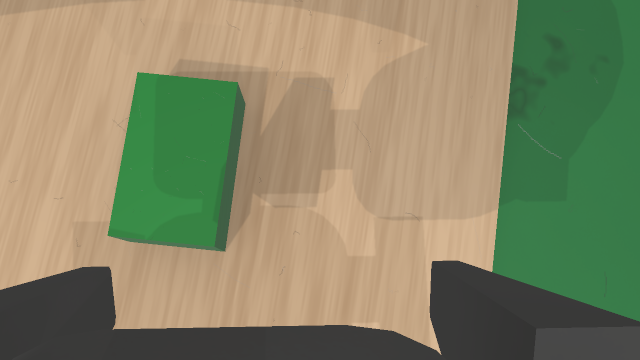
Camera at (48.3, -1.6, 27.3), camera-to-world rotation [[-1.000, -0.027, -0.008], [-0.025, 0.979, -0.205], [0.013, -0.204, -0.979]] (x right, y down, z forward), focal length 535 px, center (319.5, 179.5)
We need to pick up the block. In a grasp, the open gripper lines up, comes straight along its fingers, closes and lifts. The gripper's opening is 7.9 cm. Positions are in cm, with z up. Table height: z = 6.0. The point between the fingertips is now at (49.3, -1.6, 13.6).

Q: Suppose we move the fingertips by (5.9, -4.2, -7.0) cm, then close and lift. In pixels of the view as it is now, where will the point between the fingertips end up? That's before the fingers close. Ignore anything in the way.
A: (140, 177)

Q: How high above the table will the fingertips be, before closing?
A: 0.6 cm

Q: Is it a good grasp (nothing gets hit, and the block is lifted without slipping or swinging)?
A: Yes.
